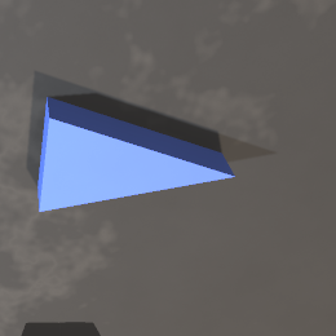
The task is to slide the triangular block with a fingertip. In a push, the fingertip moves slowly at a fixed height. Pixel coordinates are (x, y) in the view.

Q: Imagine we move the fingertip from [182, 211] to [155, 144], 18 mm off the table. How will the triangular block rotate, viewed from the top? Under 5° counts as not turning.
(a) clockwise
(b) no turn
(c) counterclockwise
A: c
